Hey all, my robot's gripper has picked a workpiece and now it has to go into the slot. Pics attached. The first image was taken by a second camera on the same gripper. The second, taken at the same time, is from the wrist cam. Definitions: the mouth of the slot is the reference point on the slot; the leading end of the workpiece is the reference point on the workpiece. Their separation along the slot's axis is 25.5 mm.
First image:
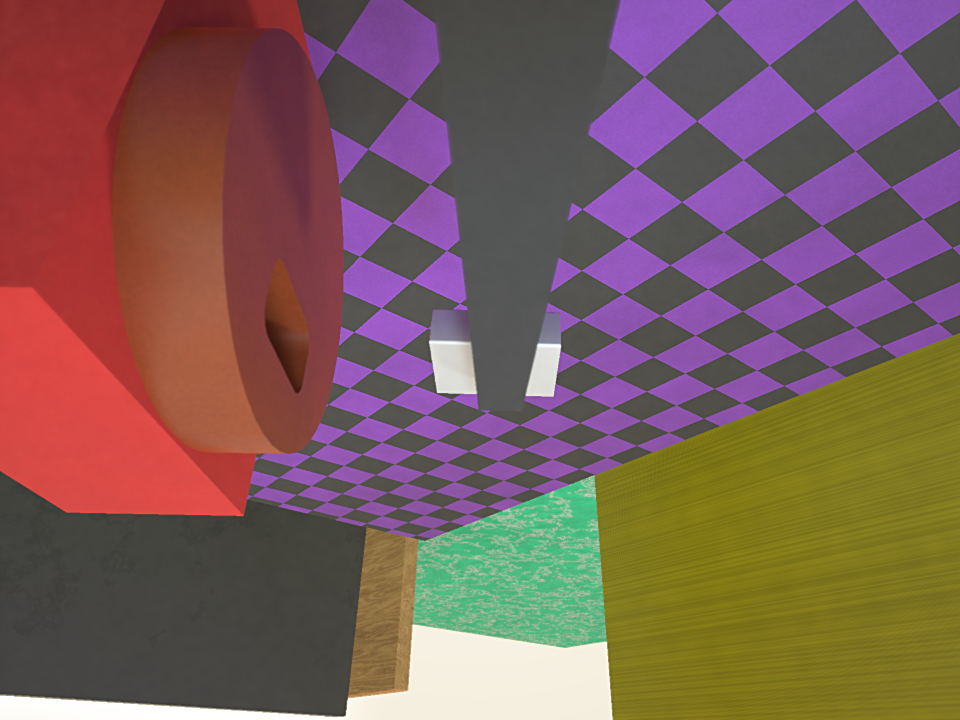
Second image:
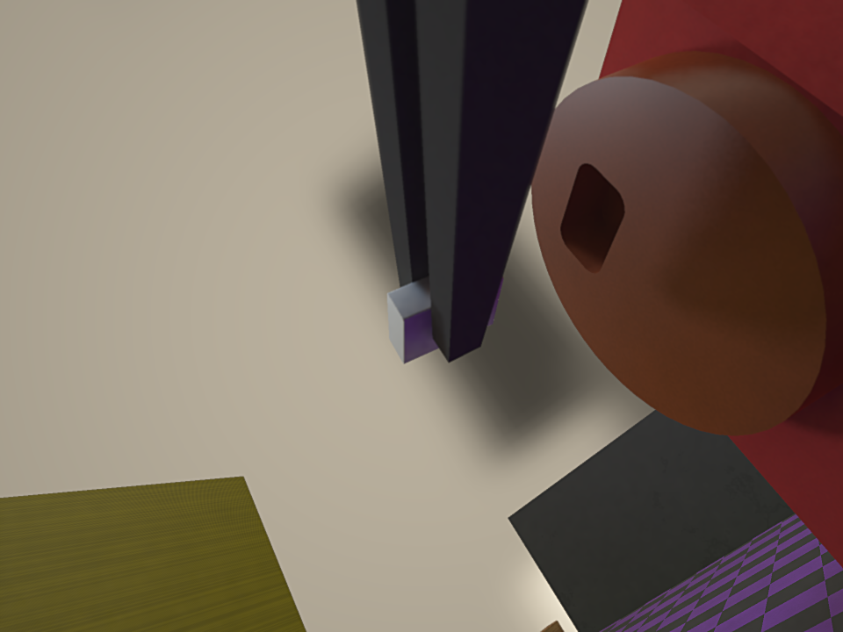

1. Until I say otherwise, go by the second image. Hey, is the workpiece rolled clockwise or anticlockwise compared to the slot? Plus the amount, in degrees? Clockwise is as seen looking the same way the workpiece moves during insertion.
0°
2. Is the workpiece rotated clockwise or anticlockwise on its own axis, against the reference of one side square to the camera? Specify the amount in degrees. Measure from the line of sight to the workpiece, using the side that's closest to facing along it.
28° anticlockwise
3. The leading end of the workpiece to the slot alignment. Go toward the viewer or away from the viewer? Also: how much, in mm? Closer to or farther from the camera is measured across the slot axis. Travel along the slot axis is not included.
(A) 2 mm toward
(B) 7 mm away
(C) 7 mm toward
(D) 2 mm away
C
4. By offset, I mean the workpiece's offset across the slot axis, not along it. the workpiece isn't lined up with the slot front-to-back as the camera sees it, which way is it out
back, away from the camera
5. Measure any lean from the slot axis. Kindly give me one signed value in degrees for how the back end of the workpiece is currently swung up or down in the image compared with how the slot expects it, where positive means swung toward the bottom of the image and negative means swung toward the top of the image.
-2°
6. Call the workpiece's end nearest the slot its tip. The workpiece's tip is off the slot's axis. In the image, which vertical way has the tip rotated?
Down
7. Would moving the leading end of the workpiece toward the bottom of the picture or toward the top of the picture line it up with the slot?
Up
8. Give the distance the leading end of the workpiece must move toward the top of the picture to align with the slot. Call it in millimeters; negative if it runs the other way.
4
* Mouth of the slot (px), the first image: x=289, y=329
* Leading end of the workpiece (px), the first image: x=434, y=352
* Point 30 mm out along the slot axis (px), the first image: x=457, y=332
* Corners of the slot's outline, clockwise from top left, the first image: x=278, y=248, x=311, y=335, x=299, y=401, x=260, y=322
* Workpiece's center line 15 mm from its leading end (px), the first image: x=514, y=355
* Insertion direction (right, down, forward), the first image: [-1.00, -0.02, 0.01]
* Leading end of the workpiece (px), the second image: x=489, y=289
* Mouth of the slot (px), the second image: x=589, y=221
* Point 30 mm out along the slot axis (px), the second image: x=473, y=275
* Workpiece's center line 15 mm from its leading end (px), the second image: x=428, y=316
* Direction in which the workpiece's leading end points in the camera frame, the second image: [0.89, -0.38, 0.26]
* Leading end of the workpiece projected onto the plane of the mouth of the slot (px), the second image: x=582, y=245
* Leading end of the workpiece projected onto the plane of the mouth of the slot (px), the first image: x=299, y=350
